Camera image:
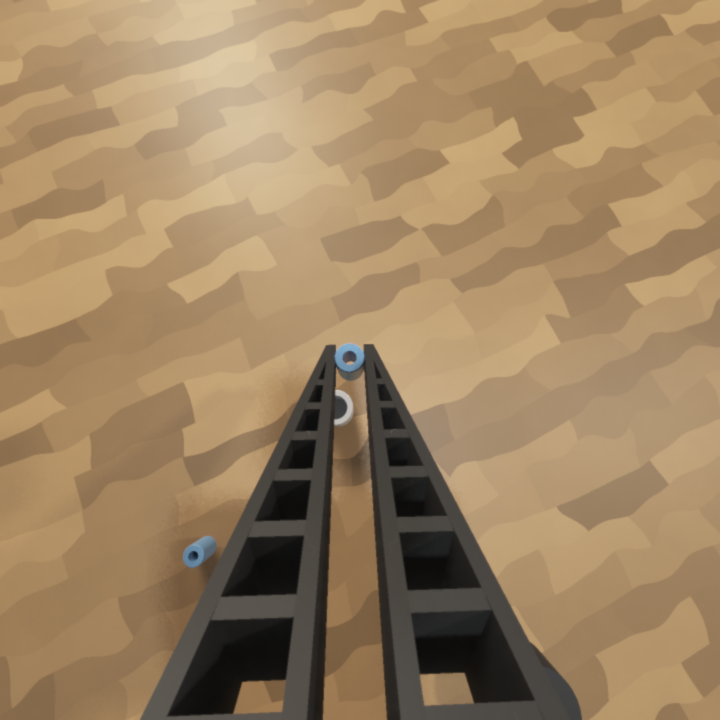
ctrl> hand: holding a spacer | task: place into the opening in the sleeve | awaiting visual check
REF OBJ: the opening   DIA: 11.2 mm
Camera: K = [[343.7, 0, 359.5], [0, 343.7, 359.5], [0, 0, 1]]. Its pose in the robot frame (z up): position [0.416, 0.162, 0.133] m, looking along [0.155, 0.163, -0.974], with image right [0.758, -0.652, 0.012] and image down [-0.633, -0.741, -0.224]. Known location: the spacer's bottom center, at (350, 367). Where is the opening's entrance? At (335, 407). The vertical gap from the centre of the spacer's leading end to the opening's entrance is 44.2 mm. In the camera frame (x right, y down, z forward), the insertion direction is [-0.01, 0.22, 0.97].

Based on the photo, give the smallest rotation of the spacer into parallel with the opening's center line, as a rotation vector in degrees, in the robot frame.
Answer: [1, 0, 0]
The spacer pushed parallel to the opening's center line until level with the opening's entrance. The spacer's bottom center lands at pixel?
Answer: (352, 386)
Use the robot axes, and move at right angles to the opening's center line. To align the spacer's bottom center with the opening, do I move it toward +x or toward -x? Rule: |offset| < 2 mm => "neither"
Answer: -x
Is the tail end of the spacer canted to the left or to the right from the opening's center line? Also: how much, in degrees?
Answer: Left, 1 degree
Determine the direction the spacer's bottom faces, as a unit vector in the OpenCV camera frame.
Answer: [0.00, 0.25, 0.97]
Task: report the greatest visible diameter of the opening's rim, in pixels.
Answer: 24 px
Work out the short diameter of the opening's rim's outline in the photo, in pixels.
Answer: 23 px
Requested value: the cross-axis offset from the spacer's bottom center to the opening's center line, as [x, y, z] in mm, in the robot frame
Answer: [-12.3, -2.5, 0.0]
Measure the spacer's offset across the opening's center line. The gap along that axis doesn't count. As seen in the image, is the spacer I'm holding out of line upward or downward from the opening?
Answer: upward
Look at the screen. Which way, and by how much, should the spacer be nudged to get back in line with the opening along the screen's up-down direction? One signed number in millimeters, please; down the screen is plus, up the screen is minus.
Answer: +9.9 mm
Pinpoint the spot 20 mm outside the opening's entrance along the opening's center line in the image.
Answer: (332, 403)
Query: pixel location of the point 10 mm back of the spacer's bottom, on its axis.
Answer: (349, 360)
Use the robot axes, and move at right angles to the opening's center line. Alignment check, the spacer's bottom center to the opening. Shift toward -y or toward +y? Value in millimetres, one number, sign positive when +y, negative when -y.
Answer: -2.5
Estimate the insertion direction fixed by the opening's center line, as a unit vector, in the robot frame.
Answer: [0.00, 0.00, -1.00]
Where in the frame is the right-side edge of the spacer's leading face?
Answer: (364, 367)
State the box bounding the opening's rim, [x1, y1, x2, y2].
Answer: [323, 395, 347, 419]
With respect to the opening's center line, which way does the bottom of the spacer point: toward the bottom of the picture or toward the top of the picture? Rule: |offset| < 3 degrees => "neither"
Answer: neither
